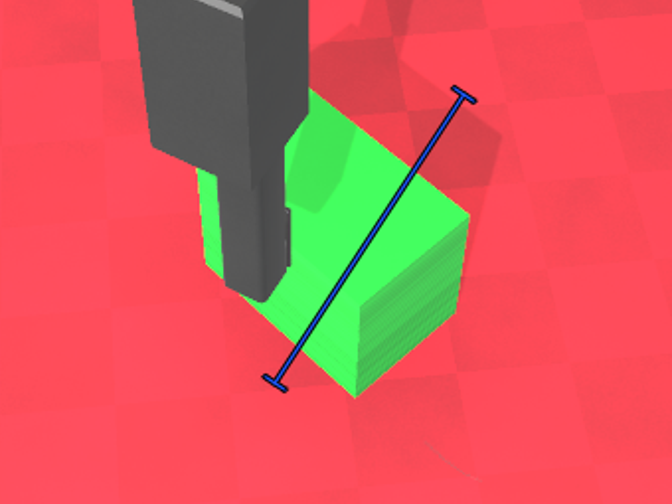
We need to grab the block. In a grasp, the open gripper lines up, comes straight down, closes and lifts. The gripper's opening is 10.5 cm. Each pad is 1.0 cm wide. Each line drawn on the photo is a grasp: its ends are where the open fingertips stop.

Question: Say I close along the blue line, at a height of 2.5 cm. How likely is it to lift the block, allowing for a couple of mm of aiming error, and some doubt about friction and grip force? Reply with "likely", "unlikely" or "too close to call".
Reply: likely
